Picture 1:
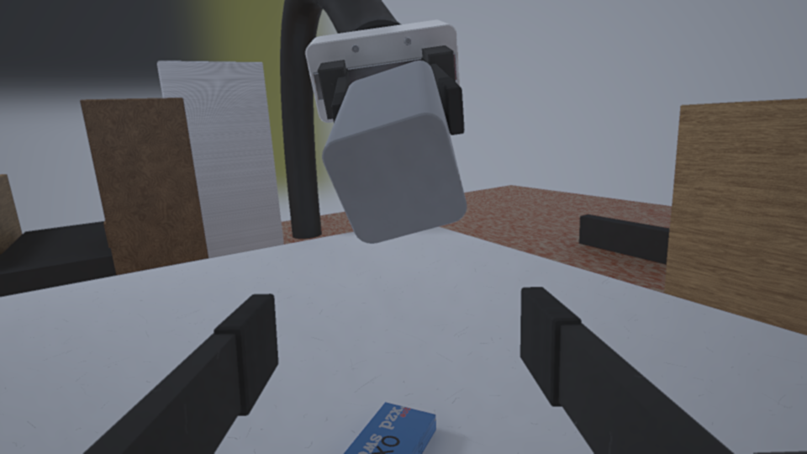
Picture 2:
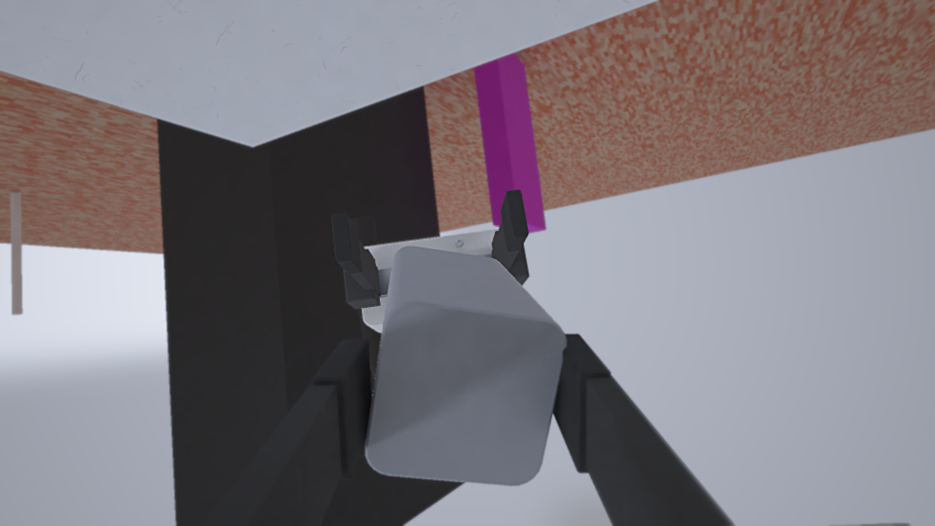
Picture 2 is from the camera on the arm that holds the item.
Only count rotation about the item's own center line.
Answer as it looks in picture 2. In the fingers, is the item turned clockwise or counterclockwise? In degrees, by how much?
clockwise, 11 deg
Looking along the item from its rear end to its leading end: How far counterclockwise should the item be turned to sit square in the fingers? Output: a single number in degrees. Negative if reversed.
11
